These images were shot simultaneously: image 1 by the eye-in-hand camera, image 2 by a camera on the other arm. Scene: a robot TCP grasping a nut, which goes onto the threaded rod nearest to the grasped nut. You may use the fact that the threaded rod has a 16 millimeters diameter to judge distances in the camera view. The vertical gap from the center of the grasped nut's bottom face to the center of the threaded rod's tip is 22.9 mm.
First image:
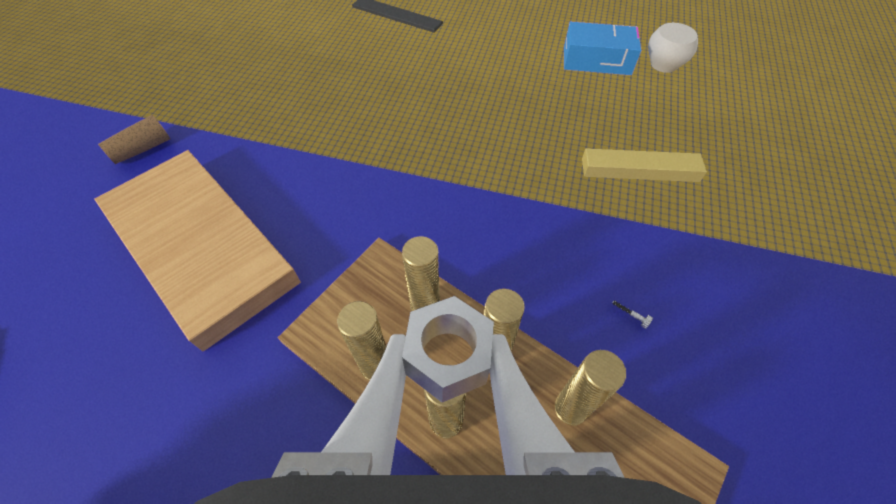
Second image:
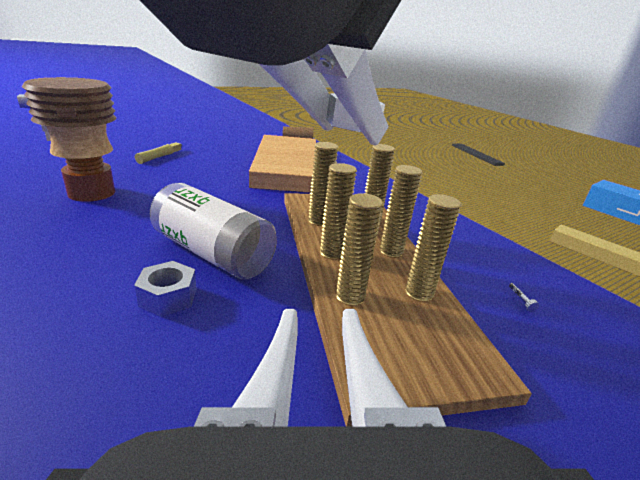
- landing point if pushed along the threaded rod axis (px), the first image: (447, 379)

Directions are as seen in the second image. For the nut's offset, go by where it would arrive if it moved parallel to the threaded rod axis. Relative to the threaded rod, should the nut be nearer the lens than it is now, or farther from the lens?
Nearer

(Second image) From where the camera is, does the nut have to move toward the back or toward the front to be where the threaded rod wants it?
front
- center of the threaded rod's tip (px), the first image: (445, 384)
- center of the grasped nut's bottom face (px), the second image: (352, 125)
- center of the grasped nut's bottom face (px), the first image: (447, 357)
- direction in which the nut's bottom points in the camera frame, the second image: [-0.15, 0.87, 0.47]
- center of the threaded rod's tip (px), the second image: (343, 167)

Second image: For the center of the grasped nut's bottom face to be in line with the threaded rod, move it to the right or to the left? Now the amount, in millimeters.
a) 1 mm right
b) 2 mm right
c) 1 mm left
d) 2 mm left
d

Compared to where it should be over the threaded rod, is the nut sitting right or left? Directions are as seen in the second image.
right

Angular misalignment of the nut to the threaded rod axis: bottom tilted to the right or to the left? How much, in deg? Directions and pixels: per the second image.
left, 3 deg

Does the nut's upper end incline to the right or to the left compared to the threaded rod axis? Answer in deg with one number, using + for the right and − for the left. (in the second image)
3
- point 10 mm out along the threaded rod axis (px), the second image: (345, 149)
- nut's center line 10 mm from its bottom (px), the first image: (448, 344)
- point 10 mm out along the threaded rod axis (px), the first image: (445, 375)
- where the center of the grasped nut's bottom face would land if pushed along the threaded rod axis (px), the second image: (346, 167)
